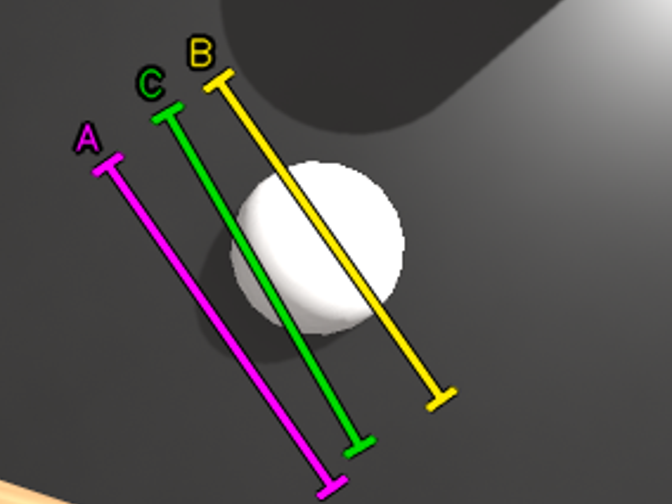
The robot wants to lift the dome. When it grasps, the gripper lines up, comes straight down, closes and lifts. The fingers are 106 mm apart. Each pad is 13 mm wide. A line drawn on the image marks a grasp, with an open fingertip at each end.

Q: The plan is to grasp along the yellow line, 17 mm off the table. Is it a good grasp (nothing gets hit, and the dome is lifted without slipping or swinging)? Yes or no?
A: No
